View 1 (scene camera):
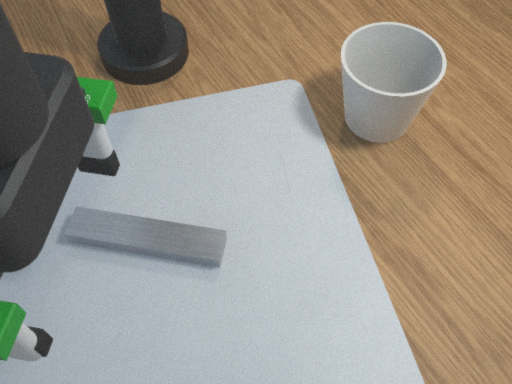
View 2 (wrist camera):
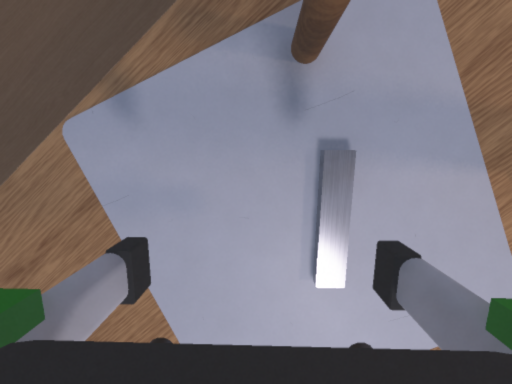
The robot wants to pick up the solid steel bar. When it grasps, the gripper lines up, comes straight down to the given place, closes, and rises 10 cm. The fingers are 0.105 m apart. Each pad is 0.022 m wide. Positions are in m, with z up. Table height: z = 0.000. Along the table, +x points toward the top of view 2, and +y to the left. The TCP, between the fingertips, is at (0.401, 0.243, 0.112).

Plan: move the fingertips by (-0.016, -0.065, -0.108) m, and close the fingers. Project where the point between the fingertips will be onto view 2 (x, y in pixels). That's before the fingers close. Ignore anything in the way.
(330, 226)

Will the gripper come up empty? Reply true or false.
false

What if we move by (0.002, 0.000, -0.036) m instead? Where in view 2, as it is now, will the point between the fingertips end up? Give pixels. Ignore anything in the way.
(261, 233)
